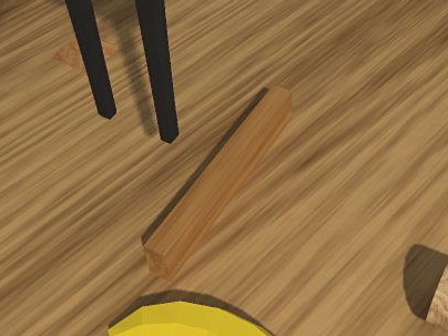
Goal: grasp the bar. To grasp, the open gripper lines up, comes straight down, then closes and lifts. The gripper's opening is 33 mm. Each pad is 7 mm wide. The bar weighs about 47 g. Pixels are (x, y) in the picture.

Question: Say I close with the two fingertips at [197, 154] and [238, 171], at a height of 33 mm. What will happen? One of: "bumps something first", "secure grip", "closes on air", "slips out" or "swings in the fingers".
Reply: closes on air
